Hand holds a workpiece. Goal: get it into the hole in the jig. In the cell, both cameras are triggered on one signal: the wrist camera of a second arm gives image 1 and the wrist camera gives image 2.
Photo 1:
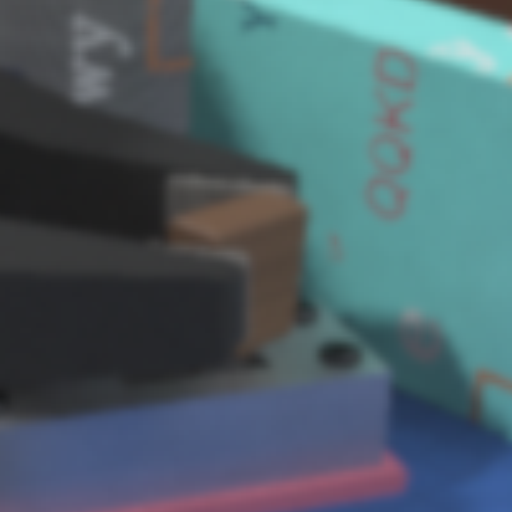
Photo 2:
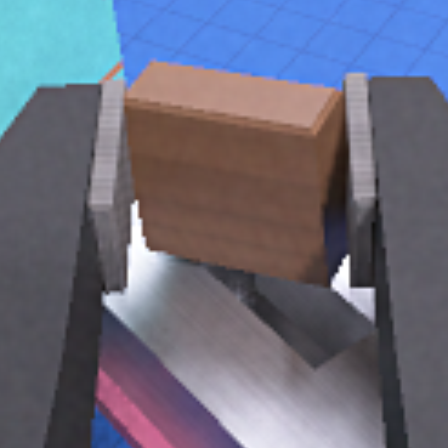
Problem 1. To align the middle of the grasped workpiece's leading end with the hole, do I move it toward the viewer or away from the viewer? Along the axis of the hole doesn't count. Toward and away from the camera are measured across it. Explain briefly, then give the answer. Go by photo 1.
Photo 1: lower end at (223, 346), hole at (189, 364)
Photo 2: lower end at (250, 249), hole at (280, 288)
Let g be the gap along the axis, d the offset away from photo 1's camera, and s the offset to the right in photo 1
s ≈ 4.8 mm
In photo 1 it looks 2.7 mm out along the axis: 0.9 g + 0.44 d = 2.7
In photo 2 it looks -2.9 mm across the axis (right is positive): -0.98 d - 0.22 s = -2.9
Solving: g = 2.1 mm, d = 1.9 mm
Final answer: Toward
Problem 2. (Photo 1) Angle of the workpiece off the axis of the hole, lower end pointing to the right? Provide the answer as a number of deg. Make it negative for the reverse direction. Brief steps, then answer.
Lower end at (223, 346)
20 mm back along its center line: (242, 215)
If it were straight, that would be at (230, 215)
The difference has a component of 11.3 px to the right
At about 7.21 px/mm, that's 11.3 / 7.21 = 1.6 mm
Its top leans asin(1.6 / 20) = 5° that way, so its lower end points to the left
Final answer: -5
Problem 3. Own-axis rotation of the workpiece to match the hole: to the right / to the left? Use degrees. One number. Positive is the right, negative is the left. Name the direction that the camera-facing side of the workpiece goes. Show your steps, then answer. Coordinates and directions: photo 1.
Across its lower end, its midline runs from (205, 338) to (242, 354)
Matched to the hole, that would run from (215, 336) to (232, 356)
So it's rolled about 29° to the right
Final answer: -29
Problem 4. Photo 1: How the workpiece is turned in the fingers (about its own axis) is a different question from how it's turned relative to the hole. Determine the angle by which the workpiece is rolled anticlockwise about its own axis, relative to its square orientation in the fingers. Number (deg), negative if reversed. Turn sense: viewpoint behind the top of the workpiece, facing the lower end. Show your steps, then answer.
Across its lower end, its midline runs from (205, 338) to (242, 354)
Square in the fingers, that would run from (201, 341) to (246, 351)
So it's rolled about 23° clockwise
Final answer: -23
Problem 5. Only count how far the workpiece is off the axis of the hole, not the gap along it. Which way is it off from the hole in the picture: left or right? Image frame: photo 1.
Right
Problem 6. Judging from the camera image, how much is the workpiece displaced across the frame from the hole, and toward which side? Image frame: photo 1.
4.8 mm toward the right
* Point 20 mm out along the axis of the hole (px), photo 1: (195, 233)
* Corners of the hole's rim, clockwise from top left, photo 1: (104, 361), (250, 341), (273, 366), (125, 387)
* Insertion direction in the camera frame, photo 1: [-0.07, 0.94, 0.34]
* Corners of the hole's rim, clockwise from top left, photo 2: (187, 252), (249, 216), (379, 327), (315, 369)
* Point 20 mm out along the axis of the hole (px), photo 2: (270, 148)
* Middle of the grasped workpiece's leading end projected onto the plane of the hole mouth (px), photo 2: (251, 262)
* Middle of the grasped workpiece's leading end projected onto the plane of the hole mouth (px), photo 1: (223, 359)
